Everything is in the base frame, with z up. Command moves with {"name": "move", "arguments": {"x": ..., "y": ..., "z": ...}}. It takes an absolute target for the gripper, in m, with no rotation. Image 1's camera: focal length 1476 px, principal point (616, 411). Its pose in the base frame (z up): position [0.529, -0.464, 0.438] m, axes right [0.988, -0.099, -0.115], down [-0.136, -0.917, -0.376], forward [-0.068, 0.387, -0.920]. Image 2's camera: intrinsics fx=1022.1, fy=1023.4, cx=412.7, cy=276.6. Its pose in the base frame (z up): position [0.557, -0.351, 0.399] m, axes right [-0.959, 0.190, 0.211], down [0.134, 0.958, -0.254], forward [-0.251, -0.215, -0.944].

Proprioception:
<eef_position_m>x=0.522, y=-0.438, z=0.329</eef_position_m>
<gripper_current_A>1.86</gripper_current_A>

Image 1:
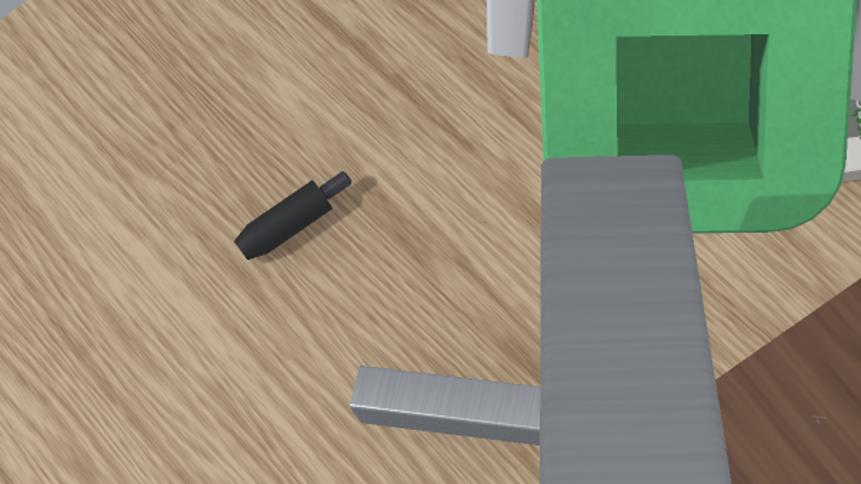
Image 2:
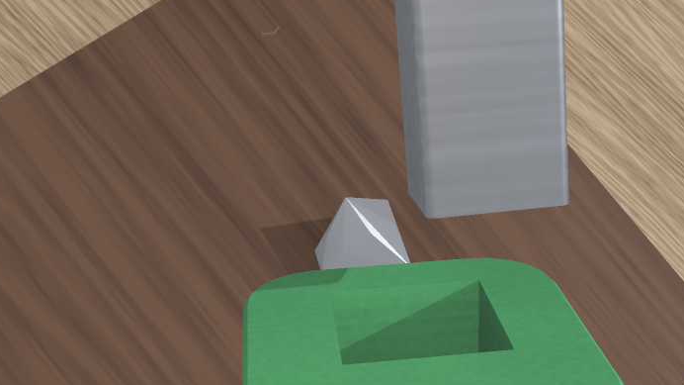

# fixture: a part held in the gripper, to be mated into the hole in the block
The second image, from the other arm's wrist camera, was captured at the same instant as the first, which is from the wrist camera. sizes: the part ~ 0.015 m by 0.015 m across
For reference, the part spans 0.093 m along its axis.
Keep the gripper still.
{"name": "move", "arguments": {"x": 0.522, "y": -0.438, "z": 0.329}}
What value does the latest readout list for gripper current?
1.86 A
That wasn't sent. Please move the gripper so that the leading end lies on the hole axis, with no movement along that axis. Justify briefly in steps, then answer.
Now at x=0.522, y=-0.438, z=0.329
Move by x=0.010, y=0.005, z=0.006
x: 0.522 + 0.010 = 0.532
y: -0.438 + 0.005 = -0.433
z: 0.329 + 0.006 = 0.335
=> {"name": "move", "arguments": {"x": 0.532, "y": -0.433, "z": 0.335}}
